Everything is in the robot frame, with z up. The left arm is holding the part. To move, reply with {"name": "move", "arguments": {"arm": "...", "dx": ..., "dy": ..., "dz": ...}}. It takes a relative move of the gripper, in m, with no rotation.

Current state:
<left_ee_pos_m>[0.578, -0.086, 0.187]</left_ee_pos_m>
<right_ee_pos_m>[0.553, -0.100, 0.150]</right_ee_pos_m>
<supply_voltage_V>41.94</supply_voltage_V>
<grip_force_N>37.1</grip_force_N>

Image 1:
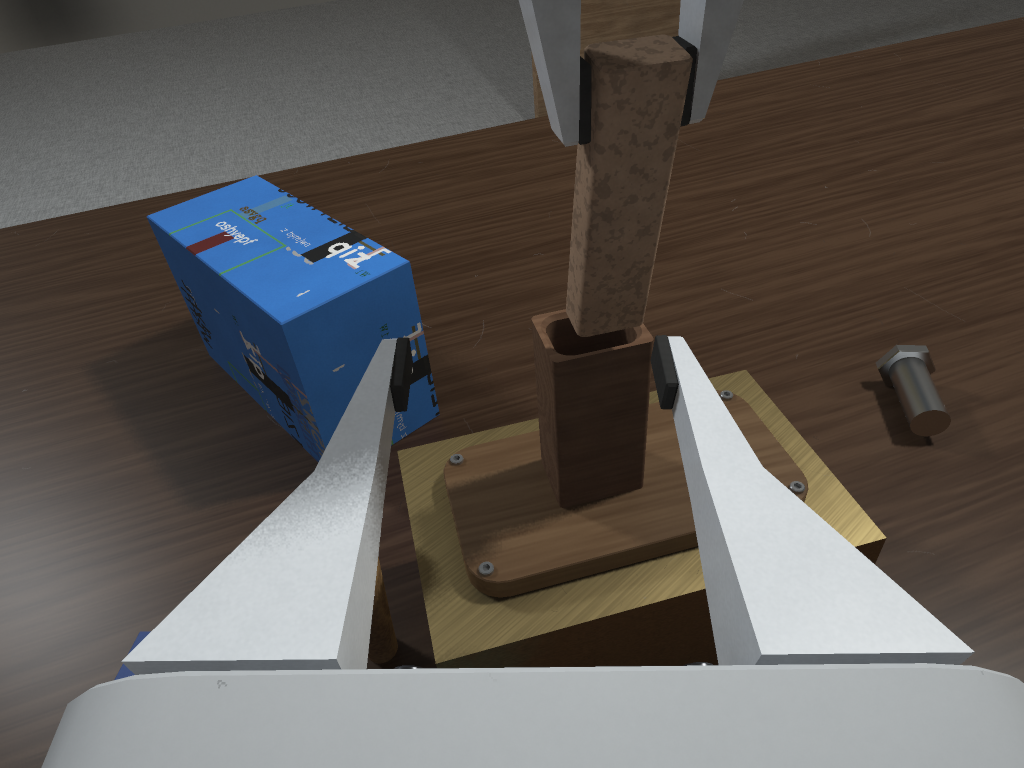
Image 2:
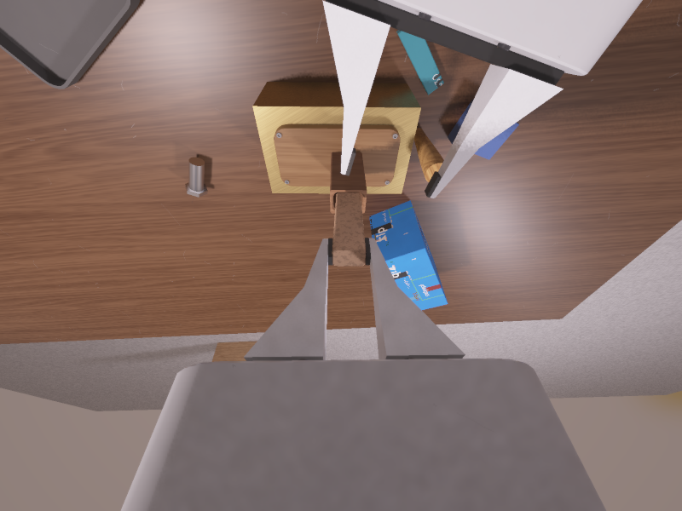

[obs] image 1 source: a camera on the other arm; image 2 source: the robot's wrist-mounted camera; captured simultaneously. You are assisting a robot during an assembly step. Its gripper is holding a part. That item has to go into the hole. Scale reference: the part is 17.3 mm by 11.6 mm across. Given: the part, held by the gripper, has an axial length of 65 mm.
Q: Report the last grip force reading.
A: 37.1 N
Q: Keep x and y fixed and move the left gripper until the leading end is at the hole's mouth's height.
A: {"name": "move", "arguments": {"arm": "left", "dx": 0.000, "dy": 0.000, "dz": -0.009}}
